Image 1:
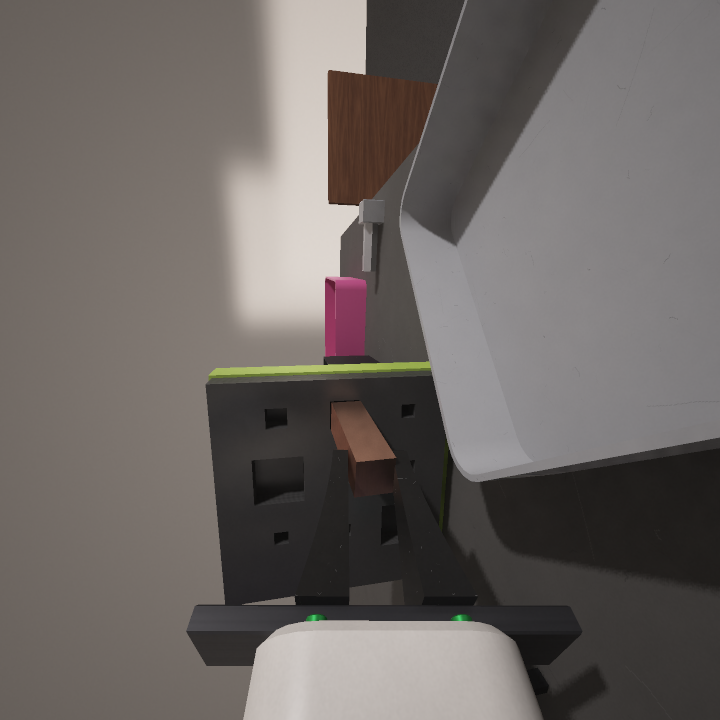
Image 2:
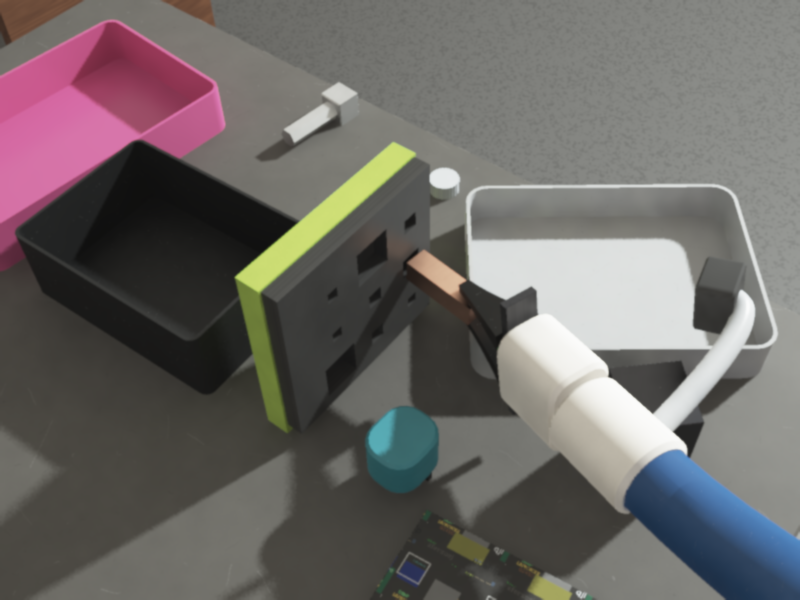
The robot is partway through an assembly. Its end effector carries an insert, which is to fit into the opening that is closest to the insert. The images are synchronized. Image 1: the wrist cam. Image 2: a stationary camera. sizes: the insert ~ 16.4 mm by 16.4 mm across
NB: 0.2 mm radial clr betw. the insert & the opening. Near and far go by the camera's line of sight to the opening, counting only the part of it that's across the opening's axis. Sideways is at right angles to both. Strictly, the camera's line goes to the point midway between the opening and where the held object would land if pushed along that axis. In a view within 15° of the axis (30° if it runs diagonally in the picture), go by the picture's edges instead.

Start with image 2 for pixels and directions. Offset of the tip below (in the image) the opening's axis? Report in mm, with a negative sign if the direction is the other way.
-0.6

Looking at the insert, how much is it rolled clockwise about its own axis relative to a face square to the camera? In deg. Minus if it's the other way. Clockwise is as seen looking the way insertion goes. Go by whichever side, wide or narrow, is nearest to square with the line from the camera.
+34
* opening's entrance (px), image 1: [344, 414]
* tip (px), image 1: [345, 415]
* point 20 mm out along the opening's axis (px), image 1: [350, 429]
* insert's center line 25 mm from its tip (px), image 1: [356, 438]
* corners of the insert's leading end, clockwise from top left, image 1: [331, 402], [360, 400], [359, 427], [330, 429]
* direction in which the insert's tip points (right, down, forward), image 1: [-0.23, -0.29, 0.93]
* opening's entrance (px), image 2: [410, 263]
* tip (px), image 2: [414, 264]
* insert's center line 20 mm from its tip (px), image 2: [437, 280]
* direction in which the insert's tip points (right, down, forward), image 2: [-0.73, -0.55, 0.40]
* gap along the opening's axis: 2.7 mm
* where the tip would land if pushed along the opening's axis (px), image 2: [411, 262]
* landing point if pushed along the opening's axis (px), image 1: [344, 413]
